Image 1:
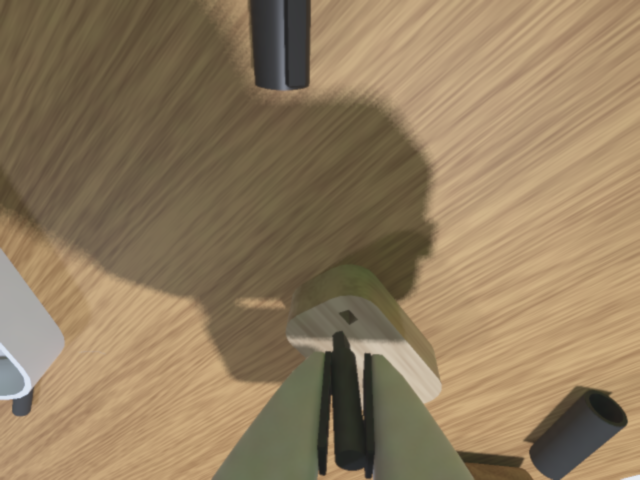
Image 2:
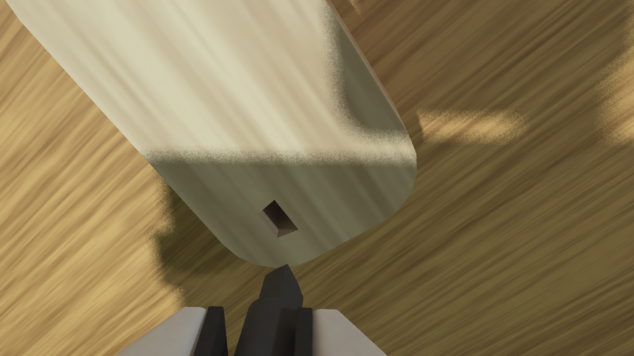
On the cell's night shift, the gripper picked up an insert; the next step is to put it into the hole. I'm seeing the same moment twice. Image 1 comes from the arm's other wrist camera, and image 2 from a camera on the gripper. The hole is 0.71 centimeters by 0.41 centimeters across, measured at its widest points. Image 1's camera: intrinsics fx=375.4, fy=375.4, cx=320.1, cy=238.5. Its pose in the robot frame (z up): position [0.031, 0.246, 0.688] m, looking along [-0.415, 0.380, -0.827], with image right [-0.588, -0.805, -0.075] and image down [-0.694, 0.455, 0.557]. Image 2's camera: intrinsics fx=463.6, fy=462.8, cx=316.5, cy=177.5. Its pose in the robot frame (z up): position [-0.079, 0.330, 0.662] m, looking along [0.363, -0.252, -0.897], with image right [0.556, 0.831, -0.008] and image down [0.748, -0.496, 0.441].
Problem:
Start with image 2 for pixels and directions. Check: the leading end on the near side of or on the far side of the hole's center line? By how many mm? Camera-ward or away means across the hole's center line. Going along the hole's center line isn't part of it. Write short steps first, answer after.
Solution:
Image 2: leading end at x=286, y=275, hole at x=276, y=220
Image 1: leading end at x=341, y=334, hole at x=348, y=316
Let g be the gap along the axis, d the offset away from image 2's camera, and s the offset to the right in image 2
s ≈ 2.7 mm
In image 2 it looks 8.0 mm out along the axis: 0.53 g + 0.85 d - 0.03 s = 8.0
In image 1 it looks 5.8 mm out along the axis: 0.71 g - 0.69 d - 0.09 s = 5.8
Solving: g = 11.1 mm, d = 2.6 mm
Answer: Far side, 2.6 mm
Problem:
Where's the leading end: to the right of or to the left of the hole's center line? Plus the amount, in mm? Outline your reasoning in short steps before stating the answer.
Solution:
Leading end at x=286, y=275, hole at x=276, y=220
Gap along the axis ≈ 11.0 mm
Pushed straight in, it lands at x=290, y=235
Its miss has a component of 15.4 px right
Scale that way ≈ 5.78 px/mm
Offset = 15.4 / 5.78 = 2.7 mm
Answer: Right, 2.7 mm
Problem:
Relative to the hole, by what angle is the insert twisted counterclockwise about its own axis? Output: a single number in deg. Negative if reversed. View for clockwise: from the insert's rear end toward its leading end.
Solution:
-11
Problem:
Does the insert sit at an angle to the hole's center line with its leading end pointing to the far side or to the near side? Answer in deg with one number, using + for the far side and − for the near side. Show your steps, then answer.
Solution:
If it were straight, the insert would be seen about 38° from end-on
It's seen about 42° from end-on
Its rear end leans 42 - 38 = 4° to the far side, so its leading end points to the near side
Answer: -4
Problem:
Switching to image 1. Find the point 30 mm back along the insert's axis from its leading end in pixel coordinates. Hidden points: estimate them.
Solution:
x=348, y=421
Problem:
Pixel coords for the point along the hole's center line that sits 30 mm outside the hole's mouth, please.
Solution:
x=347, y=394
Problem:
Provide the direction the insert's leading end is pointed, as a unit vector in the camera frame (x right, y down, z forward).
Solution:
[-0.01, -0.51, 0.86]
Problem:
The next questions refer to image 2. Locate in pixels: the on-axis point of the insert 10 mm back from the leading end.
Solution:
x=274, y=324
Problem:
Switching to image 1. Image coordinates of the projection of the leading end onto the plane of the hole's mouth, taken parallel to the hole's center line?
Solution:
x=342, y=310
